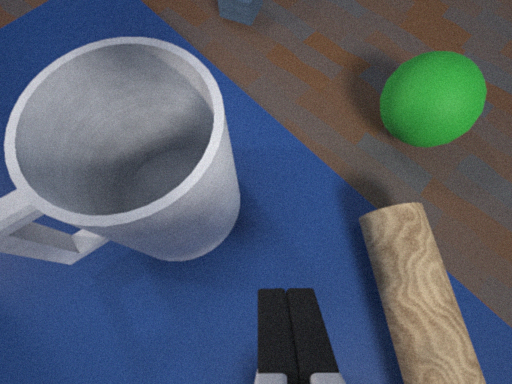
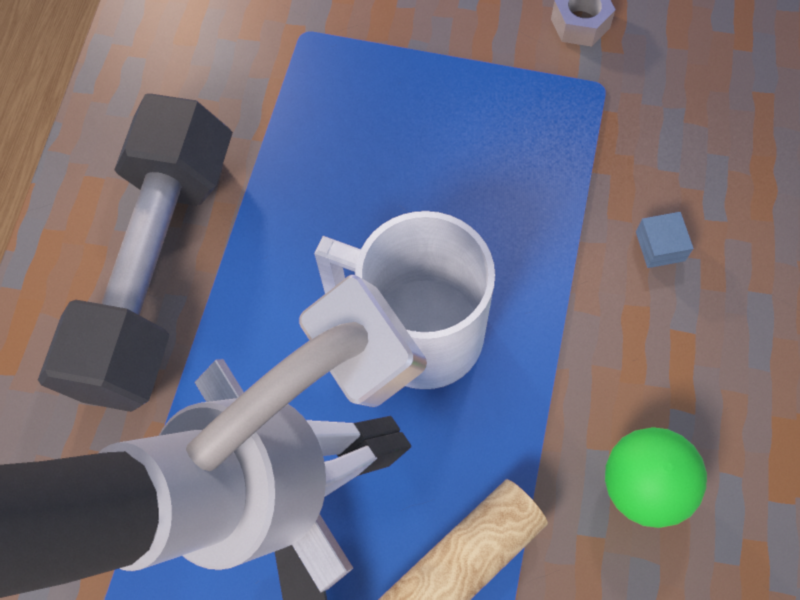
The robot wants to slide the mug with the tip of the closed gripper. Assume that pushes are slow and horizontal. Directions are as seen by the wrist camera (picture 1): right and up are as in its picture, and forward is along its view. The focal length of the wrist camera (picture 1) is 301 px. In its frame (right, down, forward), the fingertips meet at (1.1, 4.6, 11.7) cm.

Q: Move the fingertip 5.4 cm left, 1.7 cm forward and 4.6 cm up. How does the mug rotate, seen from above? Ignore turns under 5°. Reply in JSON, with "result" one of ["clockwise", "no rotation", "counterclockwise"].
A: {"result": "no rotation"}
